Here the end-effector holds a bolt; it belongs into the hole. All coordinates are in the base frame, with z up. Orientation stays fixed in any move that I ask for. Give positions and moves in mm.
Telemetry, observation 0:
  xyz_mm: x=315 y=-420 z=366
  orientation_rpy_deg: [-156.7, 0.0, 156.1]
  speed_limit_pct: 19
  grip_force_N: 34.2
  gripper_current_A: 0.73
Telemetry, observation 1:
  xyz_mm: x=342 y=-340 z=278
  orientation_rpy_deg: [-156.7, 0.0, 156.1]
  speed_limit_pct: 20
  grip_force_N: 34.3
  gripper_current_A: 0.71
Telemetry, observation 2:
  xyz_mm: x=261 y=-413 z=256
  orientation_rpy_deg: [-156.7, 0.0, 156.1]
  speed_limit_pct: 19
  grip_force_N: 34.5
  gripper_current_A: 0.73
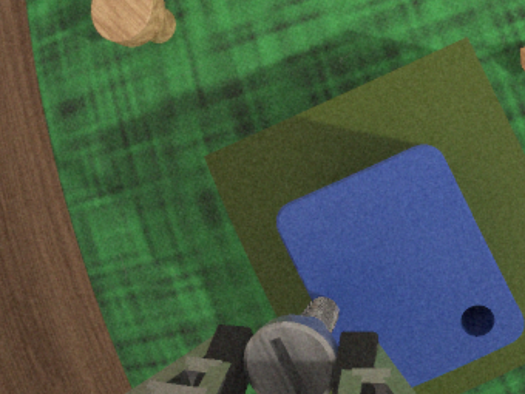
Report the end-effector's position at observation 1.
x=342 y=-340 z=278

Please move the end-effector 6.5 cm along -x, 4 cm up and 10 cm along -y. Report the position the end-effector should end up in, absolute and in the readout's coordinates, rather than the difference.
x=196 y=-513 z=296
